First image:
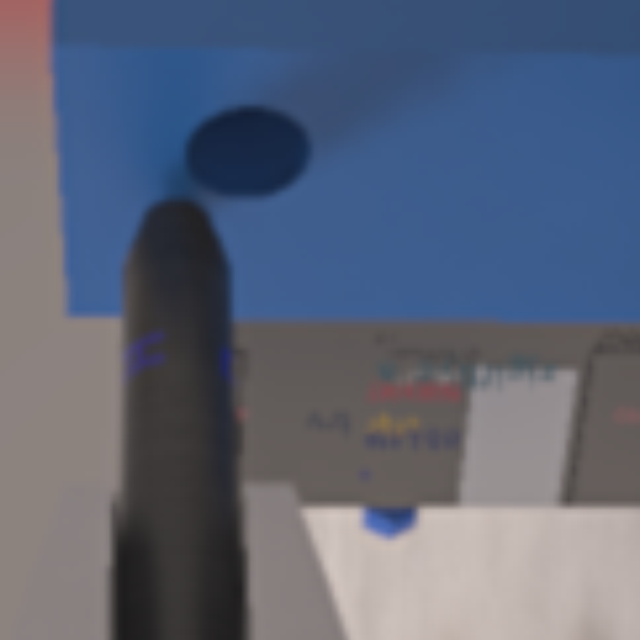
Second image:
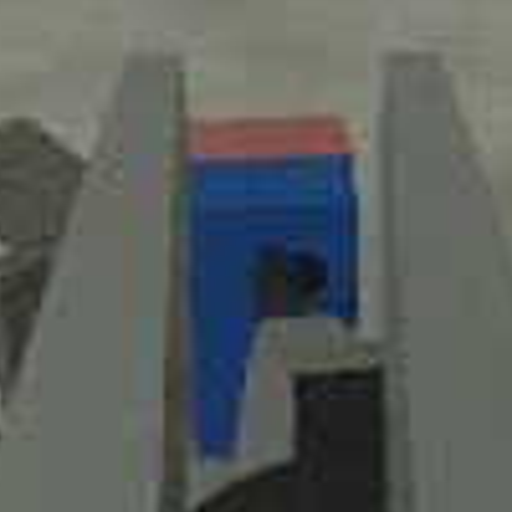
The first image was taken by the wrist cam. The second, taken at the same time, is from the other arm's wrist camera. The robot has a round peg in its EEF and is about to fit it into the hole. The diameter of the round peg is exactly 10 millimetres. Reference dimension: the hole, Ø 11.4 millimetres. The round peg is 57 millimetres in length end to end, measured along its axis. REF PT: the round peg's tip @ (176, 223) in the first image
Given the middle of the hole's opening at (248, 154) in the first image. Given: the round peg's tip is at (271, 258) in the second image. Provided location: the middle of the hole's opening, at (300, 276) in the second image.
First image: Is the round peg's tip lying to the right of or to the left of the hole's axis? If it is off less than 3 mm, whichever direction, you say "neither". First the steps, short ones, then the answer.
Tip at (176, 223), hole at (248, 154)
Gap along the axis ≈ 2.7 mm
Pushed straight in, it lands at (176, 201)
Its miss has a component of 73.2 px to the left
Scale that way ≈ 10.96 px/mm
Offset = 73.2 / 10.96 = 6.7 mm
Final answer: left
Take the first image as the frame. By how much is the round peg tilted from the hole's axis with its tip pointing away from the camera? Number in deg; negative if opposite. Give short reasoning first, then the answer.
Tip at (176, 223)
30 mm back along its center line: (178, 495)
If it were straight, that would be at (181, 498)
The difference has a component of 3.3 px nearer to the camera
At about 6.56 px/mm, that's 3.3 / 6.56 = 0.5 mm
Its tail end leans asin(0.5 / 30) = 1° that way, so its tip points further from the camera
Final answer: 1
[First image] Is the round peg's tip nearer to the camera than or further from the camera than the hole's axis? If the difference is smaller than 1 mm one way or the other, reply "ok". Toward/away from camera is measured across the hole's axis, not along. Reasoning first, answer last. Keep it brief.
The first image: tip at (176, 223), hole at (248, 154)
The second image: tip at (271, 258), hole at (300, 276)
Let g be the gap along the axis, d the offset away from the first image's camera, and s the offset to the right in the first image
s ≈ -6.7 mm
In the first image it looks 5.7 mm out along the axis: 0.71 g + 0.71 d + 0.02 s = 5.7
In the second image it looks -5.2 mm across the axis (right is positive): -1.0 d - 0.08 s = -5.2
Solving: g = 2.5 mm, d = 5.7 mm
Final answer: further
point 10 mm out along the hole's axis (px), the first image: (252, 239)
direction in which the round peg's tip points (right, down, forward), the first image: [-0.02, -0.86, 0.50]
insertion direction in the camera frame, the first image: [-0.03, -0.87, 0.49]
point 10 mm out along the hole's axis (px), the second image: (305, 303)
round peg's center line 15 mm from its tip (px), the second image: (278, 299)
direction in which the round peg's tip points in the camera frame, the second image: [-0.12, -0.47, 0.87]
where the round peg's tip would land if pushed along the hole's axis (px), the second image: (270, 251)
